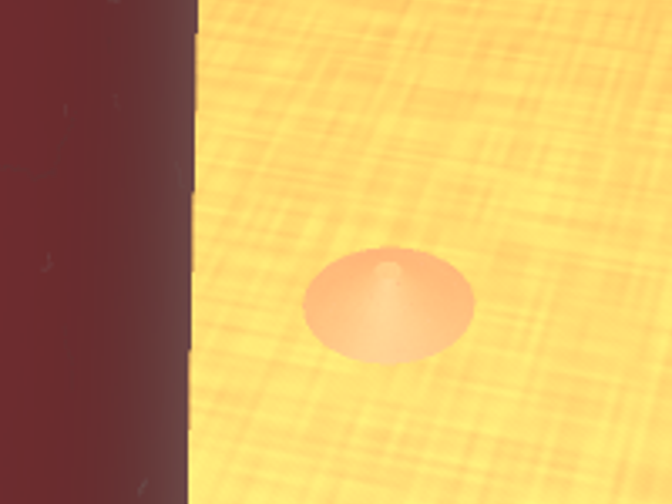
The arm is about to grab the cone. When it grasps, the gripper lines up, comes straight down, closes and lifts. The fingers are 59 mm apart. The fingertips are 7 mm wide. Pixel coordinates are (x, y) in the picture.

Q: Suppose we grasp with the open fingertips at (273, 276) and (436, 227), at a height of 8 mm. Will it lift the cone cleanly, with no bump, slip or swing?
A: No.
